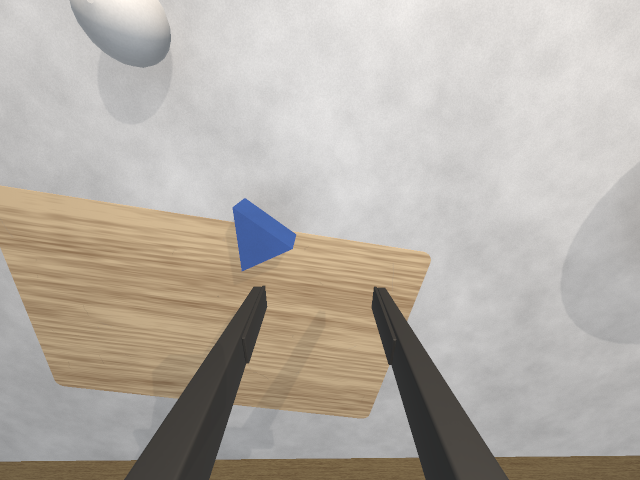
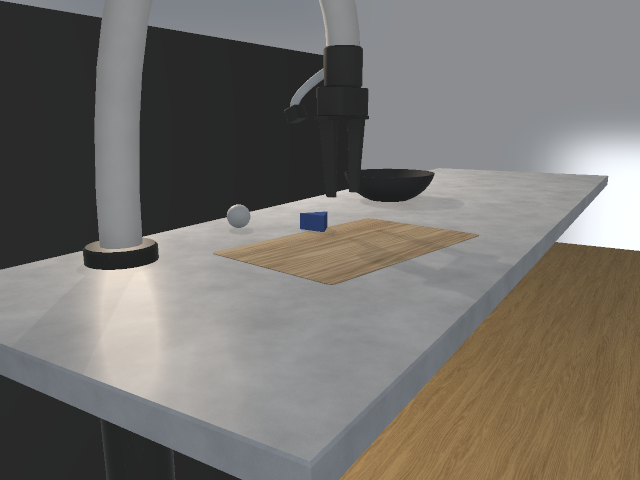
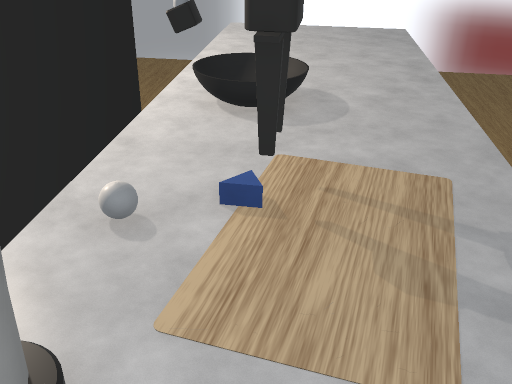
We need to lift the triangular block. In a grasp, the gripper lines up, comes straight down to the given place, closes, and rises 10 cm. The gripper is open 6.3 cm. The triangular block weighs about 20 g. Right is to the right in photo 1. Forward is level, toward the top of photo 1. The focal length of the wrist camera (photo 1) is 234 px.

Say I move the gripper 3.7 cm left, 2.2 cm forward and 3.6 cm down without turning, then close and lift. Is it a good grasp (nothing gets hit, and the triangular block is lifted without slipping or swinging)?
Yes

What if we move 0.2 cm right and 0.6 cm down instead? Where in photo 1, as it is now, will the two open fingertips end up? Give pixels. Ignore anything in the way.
(271, 290) and (373, 291)

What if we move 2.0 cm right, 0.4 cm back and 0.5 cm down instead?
(301, 296) and (402, 297)
